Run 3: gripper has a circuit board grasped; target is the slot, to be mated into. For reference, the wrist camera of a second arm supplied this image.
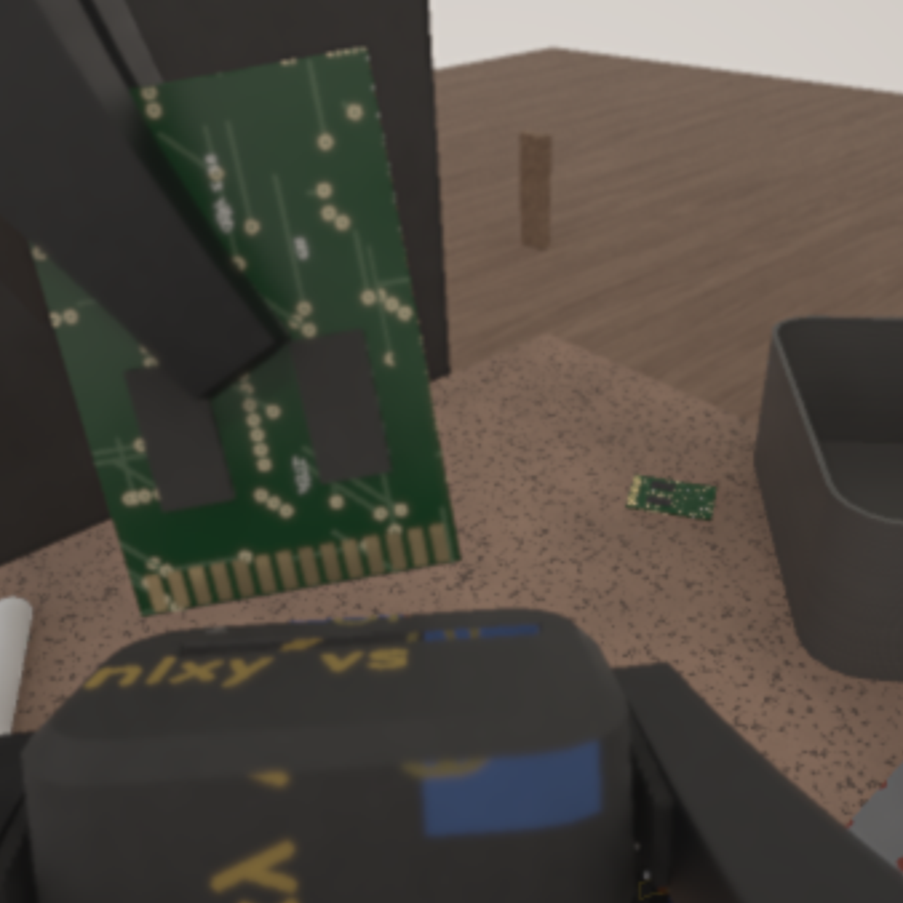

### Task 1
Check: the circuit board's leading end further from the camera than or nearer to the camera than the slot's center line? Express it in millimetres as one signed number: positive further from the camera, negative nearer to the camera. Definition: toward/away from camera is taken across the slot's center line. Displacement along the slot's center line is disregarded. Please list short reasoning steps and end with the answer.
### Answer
Leading end at (302, 586), slot at (361, 638)
Gap along the axis ≈ 3.3 mm
Pushed straight in, it lands at (305, 620)
Its miss has a component of 23.3 px further from the camera
Scale that way ≈ 3.61 px/mm
Offset = 23.3 / 3.61 = 6.5 mm
Final answer: +6.5
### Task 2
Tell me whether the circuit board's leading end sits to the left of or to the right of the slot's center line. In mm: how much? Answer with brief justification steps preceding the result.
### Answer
Leading end at (302, 586), slot at (361, 638)
Gap along the axis ≈ 3.3 mm
Pushed straight in, it lands at (305, 620)
Its miss has a component of 53.9 px to the left
Scale that way ≈ 11.37 px/mm
Offset = 53.9 / 11.37 = 4.7 mm
Final answer: left, 4.7 mm
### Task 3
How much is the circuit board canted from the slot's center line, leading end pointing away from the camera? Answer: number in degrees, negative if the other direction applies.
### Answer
+8
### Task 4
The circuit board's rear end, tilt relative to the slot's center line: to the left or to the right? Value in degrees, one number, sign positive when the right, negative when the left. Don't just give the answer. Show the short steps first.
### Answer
Leading end at (302, 586)
30 mm back along its center line: (223, 260)
If it were straight, that would be at (277, 255)
The difference has a component of 50.7 px to the left
At about 11.98 px/mm, that's 50.7 / 11.98 = 4.2 mm
Its rear end leans asin(4.2 / 30) = 8° that way, so its leading end points to the right
Final answer: -8
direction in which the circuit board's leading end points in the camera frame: [0.17, 0.95, 0.27]
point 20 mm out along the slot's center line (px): (344, 407)
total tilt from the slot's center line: 11°
